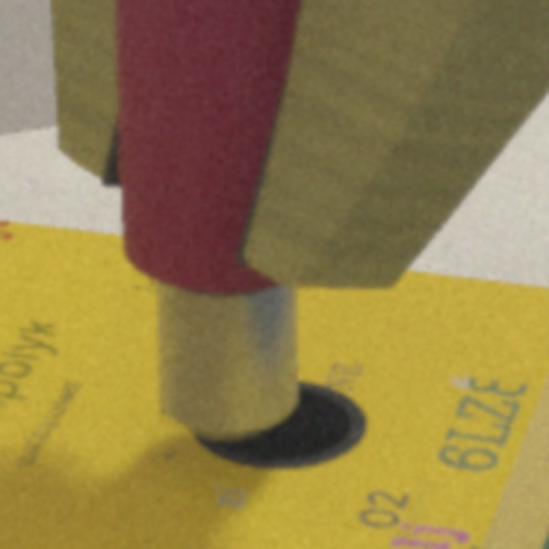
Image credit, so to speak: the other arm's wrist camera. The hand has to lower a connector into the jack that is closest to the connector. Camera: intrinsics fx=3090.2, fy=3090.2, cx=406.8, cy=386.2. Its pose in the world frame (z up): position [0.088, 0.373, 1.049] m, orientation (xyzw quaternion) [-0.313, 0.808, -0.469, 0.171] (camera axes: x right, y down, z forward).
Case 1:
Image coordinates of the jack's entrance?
(279, 423)
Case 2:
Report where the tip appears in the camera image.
(228, 415)
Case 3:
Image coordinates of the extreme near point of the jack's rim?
(280, 461)
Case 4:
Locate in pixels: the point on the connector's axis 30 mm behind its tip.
(223, 34)
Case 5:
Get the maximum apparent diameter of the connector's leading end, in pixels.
96 px
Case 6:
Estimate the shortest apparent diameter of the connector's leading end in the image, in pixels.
49 px
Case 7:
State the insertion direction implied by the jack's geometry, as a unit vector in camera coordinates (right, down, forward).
[-0.02, 0.86, 0.50]
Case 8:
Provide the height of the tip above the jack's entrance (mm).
2.6 mm
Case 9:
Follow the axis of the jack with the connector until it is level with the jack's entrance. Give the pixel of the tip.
(228, 445)
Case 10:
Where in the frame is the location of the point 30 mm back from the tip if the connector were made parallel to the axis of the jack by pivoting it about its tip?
(223, 34)
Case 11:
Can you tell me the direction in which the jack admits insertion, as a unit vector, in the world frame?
[0.00, 0.00, -1.00]
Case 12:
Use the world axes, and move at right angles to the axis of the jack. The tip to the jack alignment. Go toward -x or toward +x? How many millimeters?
-x, 0.5 mm
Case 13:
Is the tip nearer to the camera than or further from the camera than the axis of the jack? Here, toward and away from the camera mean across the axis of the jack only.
Nearer
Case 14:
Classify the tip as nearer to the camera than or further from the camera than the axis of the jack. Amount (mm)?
Nearer, 3.0 mm
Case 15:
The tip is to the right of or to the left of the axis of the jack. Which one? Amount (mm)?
Left, 3.7 mm
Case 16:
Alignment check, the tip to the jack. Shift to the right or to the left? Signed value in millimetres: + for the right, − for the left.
3.7
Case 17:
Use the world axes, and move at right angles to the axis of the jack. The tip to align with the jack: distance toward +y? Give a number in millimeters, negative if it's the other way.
-4.8
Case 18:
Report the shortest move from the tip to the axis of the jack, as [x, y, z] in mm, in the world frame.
[-0.5, -4.8, 0.0]
